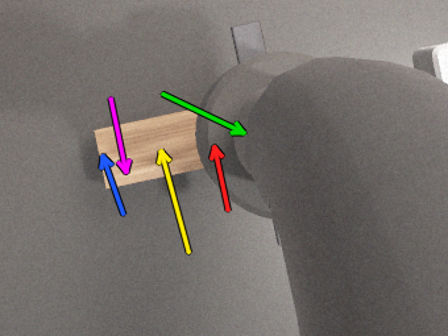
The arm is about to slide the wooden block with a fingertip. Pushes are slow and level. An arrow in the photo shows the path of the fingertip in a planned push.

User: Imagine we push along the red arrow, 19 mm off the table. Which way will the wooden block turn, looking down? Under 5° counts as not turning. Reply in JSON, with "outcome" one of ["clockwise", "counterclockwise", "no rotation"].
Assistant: {"outcome": "counterclockwise"}
